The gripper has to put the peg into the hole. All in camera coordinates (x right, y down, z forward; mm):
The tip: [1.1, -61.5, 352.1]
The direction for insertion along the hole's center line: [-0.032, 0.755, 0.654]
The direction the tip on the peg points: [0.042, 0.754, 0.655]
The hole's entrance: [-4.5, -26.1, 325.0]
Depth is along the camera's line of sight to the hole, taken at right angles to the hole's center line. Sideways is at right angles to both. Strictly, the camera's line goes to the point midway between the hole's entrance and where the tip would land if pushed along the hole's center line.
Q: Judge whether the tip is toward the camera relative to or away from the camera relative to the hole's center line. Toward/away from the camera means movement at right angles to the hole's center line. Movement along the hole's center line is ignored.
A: away
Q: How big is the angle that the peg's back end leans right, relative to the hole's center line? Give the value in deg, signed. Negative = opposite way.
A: -4
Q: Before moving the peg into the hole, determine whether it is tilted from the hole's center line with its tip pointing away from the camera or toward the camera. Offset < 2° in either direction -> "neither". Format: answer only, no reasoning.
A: neither
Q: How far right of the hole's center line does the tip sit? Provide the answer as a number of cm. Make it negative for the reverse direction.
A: 0.5
